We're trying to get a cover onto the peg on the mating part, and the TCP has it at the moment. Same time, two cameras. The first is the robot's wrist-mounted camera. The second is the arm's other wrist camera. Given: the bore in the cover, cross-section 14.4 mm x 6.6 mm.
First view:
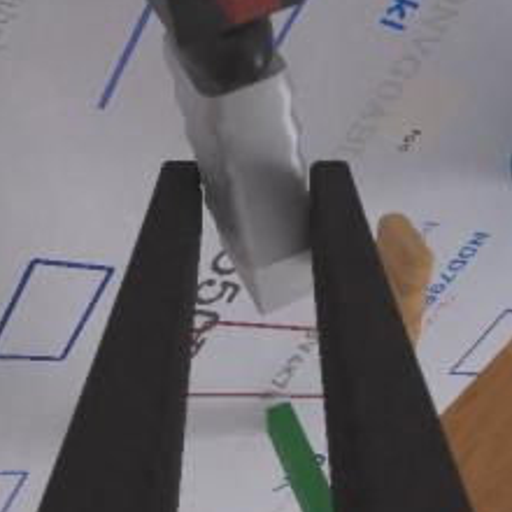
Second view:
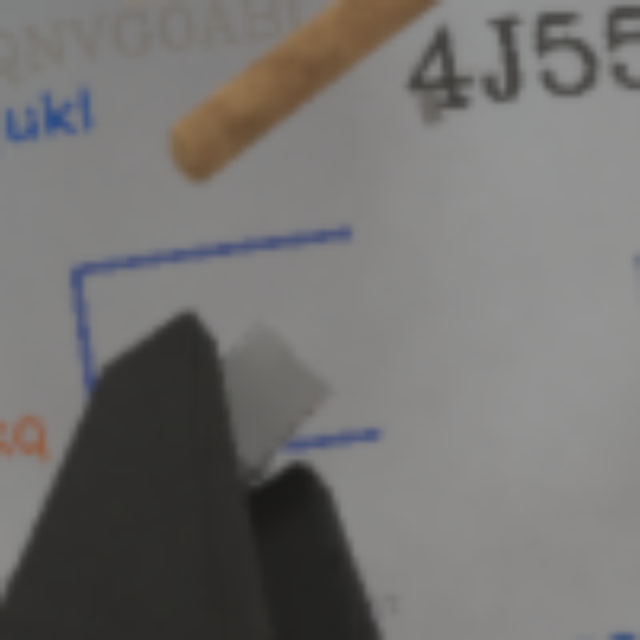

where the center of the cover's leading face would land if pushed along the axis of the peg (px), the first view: [269, 277]
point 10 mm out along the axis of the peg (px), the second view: [106, 220]

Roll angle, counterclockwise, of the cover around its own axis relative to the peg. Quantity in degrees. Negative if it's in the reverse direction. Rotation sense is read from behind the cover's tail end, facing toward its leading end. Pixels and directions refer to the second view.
1.8

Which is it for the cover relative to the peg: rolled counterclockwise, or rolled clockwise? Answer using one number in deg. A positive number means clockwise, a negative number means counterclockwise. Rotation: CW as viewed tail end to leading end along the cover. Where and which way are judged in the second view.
-1.8
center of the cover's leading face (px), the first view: [269, 265]
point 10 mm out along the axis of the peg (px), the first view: [413, 192]
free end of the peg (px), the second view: [178, 163]

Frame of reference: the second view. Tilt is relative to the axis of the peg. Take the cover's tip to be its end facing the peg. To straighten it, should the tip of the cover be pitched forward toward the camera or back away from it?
The tip should be pitched back away from the camera.

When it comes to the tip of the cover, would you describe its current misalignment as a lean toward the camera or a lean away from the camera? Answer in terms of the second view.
Toward
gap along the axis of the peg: 3.0 mm

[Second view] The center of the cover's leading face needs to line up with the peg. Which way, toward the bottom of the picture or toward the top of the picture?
up

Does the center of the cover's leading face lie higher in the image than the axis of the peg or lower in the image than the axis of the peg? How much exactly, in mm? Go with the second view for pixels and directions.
24.8 mm lower

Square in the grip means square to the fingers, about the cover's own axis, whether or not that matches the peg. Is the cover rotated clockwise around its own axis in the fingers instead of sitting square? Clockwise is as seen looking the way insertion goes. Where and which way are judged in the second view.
no
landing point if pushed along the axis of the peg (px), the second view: [322, 339]
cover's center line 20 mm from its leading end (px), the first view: [249, 172]
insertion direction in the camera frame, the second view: [0.78, -0.63, 0.00]

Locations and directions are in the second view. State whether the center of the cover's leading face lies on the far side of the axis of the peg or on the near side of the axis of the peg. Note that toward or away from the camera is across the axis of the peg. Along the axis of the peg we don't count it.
near side

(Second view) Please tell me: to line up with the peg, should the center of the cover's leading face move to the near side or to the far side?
far side
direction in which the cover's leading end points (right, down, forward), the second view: [0.69, -0.72, -0.07]
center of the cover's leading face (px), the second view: [300, 357]
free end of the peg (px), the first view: [406, 234]
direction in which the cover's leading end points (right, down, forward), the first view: [0.16, 0.71, 0.68]

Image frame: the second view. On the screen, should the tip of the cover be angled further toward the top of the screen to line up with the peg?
No

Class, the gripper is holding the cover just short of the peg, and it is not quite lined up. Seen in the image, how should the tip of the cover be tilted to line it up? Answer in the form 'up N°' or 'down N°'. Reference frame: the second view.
down 7.6°
